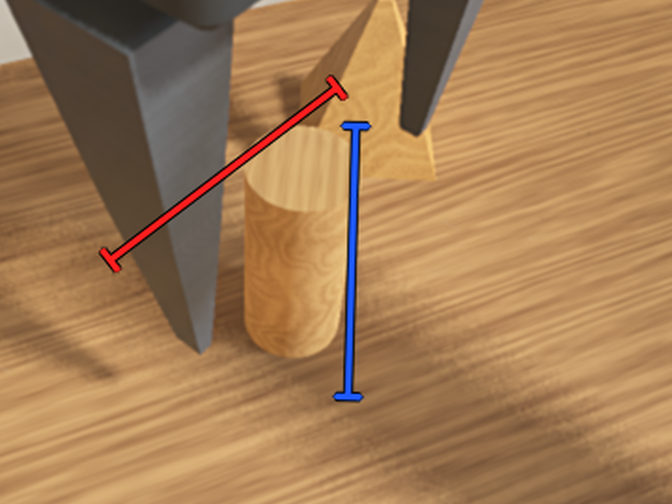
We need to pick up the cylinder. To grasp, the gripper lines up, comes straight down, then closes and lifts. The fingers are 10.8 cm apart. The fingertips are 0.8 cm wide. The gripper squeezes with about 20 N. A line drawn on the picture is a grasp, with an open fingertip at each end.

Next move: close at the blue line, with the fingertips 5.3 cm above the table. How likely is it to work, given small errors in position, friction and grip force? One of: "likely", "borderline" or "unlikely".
unlikely
